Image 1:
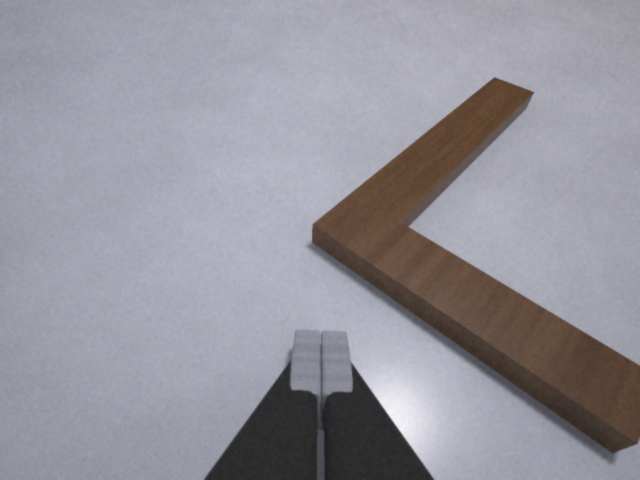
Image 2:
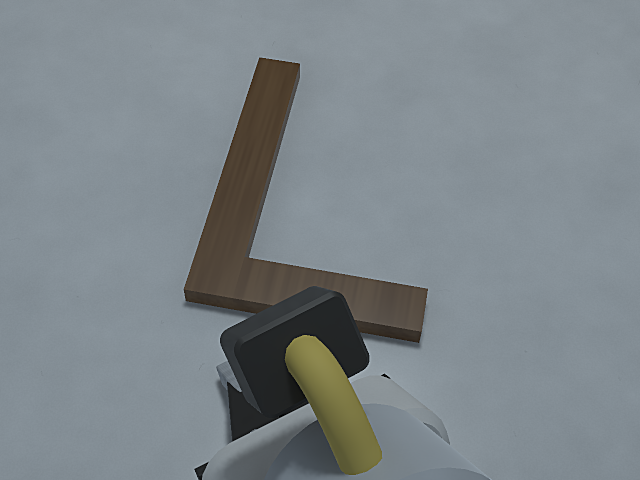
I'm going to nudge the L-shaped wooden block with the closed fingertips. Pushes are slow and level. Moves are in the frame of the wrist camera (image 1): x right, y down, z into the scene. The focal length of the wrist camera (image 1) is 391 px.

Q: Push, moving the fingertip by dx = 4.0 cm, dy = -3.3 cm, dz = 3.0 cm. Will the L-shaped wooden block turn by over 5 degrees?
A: No

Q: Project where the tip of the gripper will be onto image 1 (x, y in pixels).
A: [419, 244]

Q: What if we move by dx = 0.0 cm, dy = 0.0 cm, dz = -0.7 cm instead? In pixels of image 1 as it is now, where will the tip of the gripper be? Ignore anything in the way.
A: [320, 351]

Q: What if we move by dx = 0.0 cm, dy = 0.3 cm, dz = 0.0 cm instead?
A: [320, 353]

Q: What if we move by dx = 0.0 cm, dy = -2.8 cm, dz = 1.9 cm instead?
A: [320, 258]
